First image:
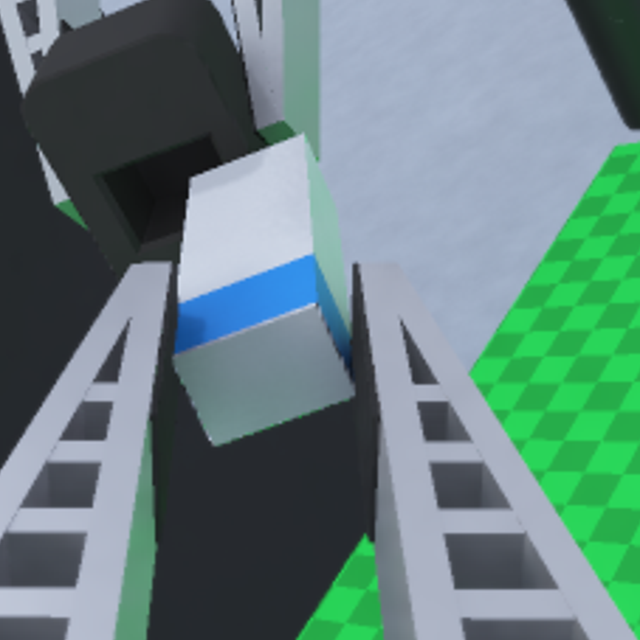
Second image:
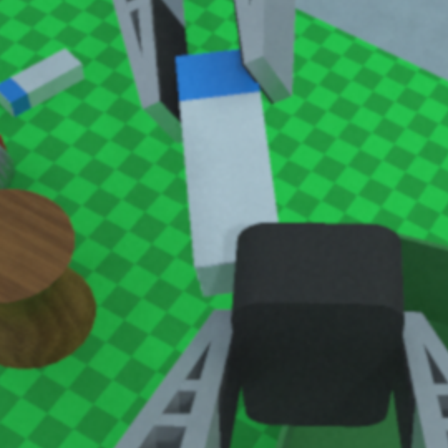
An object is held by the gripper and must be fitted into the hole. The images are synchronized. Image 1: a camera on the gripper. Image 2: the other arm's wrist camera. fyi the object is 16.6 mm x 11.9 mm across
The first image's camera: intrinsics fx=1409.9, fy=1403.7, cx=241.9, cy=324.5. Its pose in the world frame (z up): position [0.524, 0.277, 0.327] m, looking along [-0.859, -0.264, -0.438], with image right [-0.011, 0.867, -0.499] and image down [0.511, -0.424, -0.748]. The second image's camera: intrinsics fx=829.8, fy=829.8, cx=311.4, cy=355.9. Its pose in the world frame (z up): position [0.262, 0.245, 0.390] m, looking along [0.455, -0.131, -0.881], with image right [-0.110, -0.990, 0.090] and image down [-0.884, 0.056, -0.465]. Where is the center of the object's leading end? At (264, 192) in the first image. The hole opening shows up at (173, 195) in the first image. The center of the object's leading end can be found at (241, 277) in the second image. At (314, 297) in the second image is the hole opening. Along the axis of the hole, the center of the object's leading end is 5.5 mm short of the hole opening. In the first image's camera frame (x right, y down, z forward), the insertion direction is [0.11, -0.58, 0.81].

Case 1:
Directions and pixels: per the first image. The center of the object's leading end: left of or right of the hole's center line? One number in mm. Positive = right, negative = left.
12.2

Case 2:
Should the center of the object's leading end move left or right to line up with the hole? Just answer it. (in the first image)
Left

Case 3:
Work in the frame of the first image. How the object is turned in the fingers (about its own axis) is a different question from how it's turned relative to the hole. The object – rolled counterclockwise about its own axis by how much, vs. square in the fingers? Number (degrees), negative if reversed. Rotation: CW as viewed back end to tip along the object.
23

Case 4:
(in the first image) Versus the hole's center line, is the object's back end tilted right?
Yes

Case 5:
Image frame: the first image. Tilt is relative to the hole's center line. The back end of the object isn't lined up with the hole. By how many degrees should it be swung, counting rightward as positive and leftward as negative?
-4°

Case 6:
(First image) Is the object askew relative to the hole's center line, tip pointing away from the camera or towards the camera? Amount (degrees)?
Away, 9°

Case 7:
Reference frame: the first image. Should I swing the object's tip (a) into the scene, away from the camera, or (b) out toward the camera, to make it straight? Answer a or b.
b

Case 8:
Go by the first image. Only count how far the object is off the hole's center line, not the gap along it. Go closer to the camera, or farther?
Farther.
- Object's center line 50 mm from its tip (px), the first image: (264, 369)
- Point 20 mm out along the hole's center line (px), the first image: (149, 271)
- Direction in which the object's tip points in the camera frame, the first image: [0.01, -0.46, 0.89]
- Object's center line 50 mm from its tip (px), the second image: (218, 77)
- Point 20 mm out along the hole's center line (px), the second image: (316, 213)
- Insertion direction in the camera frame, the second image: [-0.02, 0.87, -0.49]
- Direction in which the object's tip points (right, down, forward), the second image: [0.13, 0.91, -0.40]
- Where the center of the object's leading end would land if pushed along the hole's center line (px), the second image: (240, 301)
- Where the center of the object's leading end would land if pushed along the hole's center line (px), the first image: (268, 173)
